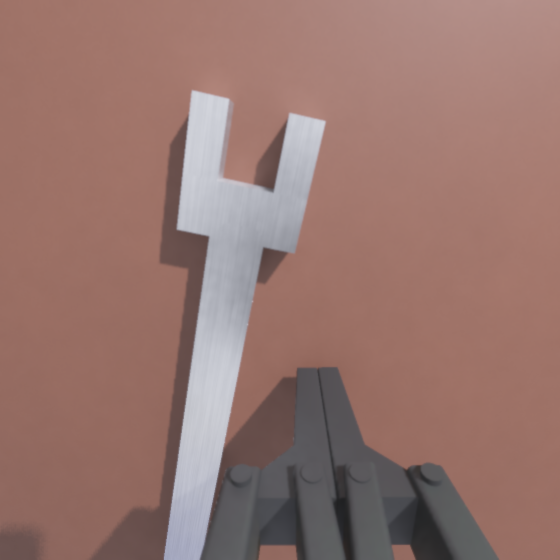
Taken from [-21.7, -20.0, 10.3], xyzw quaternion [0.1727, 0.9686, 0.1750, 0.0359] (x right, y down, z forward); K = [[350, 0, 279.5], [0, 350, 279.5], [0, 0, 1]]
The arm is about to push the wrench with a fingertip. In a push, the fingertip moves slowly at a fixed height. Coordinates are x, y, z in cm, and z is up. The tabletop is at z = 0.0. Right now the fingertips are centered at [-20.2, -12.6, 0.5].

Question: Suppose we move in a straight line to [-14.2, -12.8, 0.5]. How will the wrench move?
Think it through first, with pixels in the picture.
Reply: The push goes from [317, 385] to [157, 429].
In the picture, it goes mostly left.
The center of mass is at [215, 372].
The push's line passes below the center of mass.
Pushing left, below the center of mass, turns it clockwise.
Answer: It slides, and turns clockwise by about 20° (seen from above).

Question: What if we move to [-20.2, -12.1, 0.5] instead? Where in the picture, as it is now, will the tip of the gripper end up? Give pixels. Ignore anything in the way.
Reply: [321, 397]
